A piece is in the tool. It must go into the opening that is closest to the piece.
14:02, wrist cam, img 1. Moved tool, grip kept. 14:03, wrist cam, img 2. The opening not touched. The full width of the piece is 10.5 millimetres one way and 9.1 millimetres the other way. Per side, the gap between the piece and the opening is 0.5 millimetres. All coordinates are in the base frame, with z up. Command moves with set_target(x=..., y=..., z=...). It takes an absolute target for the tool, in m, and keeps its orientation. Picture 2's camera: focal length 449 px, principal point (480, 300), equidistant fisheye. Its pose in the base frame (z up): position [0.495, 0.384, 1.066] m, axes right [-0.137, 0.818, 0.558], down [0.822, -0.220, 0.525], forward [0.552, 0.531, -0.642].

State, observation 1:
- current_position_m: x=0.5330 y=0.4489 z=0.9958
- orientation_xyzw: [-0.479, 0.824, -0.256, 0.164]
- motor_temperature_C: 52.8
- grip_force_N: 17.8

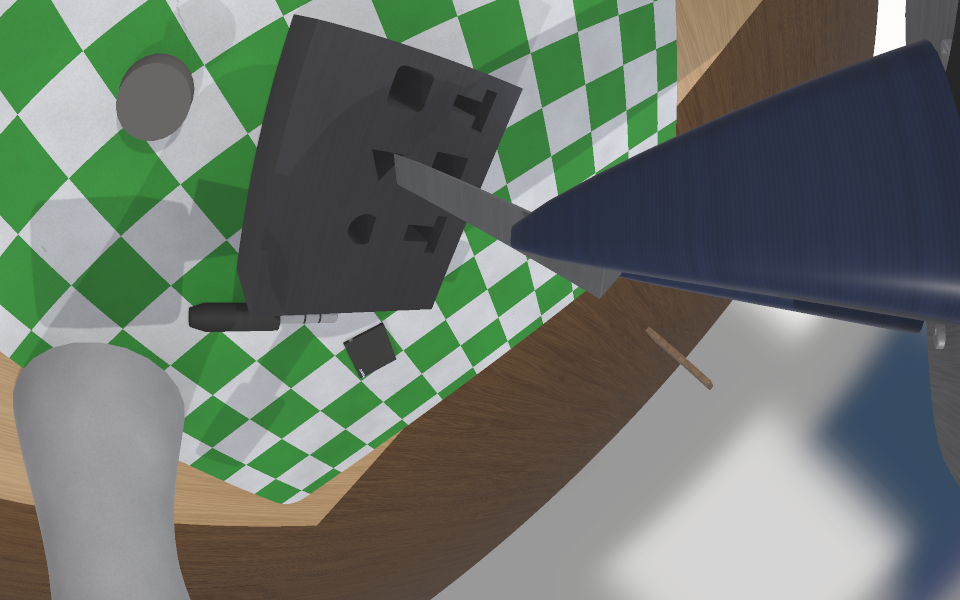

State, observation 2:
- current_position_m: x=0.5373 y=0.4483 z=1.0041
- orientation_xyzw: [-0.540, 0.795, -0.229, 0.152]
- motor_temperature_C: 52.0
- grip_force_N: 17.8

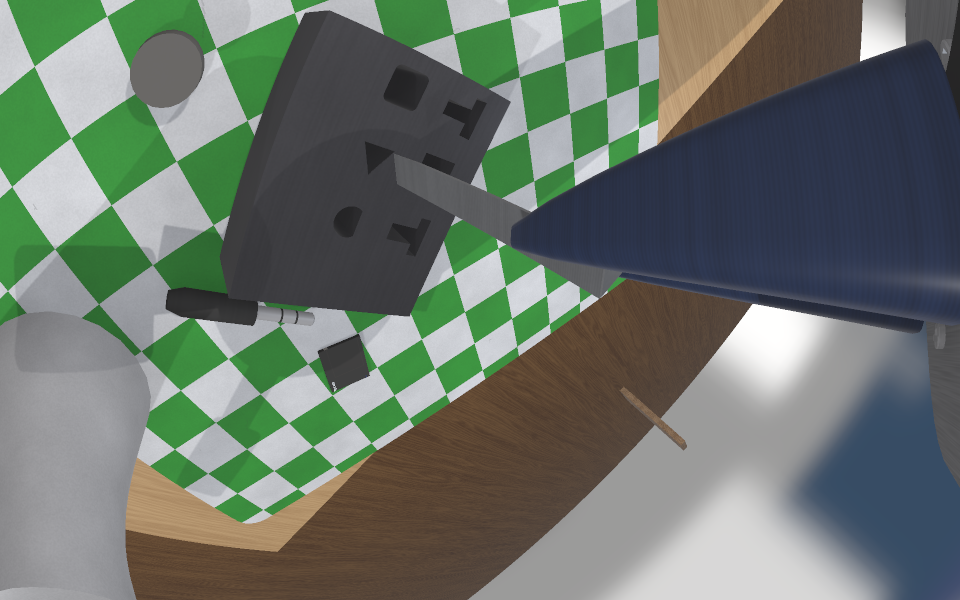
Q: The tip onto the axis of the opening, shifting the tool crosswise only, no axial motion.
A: set_target(x=0.5378, y=0.4451, z=1.0041)
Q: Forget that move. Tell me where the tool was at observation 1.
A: x=0.5330 y=0.4489 z=0.9958
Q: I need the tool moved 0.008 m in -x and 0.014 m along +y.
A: set_target(x=0.5293, y=0.4623, z=1.0041)
